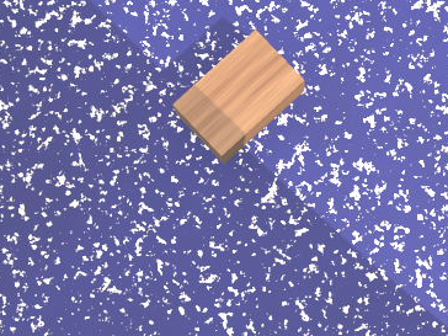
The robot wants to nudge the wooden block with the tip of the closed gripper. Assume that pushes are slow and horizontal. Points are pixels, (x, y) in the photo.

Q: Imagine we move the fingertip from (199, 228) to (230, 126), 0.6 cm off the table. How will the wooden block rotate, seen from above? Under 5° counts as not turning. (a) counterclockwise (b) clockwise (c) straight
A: c
